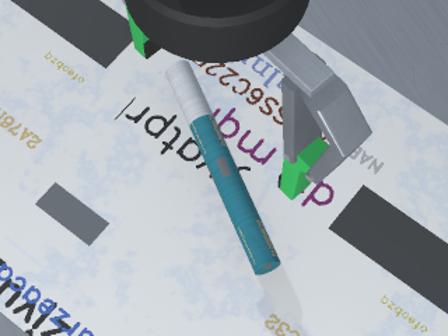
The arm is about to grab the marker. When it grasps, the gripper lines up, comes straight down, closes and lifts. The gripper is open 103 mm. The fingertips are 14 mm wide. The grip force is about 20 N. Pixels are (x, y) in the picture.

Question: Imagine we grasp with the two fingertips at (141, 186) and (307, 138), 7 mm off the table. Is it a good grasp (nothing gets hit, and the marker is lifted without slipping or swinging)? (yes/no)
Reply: yes
